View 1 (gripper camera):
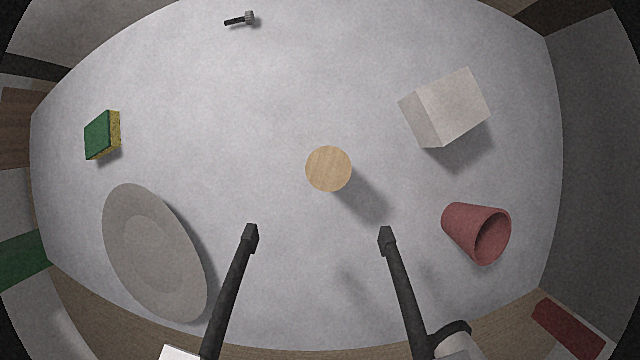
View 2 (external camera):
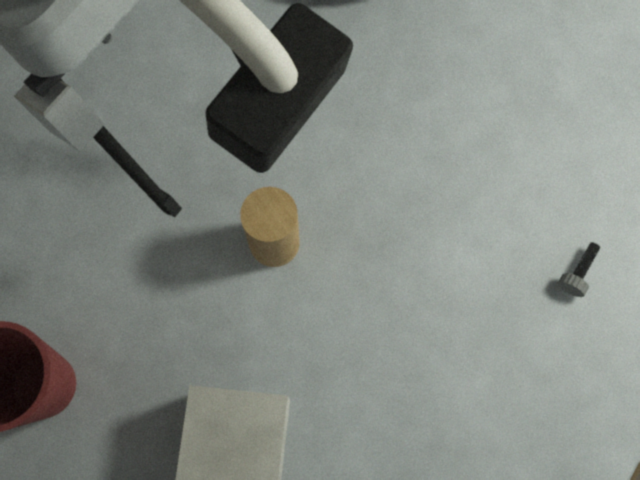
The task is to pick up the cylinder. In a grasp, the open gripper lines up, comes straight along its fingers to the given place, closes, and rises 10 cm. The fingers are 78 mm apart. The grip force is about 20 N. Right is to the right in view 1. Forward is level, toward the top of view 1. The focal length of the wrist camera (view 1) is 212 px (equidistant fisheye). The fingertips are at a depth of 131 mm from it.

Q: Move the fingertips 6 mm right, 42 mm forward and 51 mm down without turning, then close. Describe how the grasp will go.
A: It's held firmly, and lifts cleanly.

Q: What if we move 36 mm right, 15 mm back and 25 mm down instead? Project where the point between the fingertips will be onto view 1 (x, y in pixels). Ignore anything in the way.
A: [364, 239]

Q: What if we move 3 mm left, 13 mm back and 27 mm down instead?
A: [314, 236]

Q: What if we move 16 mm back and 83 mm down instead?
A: [319, 218]

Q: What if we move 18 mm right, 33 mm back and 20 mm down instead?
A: [342, 263]

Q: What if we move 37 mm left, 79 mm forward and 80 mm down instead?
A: [281, 124]

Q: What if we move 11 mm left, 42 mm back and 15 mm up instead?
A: [301, 300]

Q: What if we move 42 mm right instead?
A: [382, 232]

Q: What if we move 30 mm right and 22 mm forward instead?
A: [366, 199]
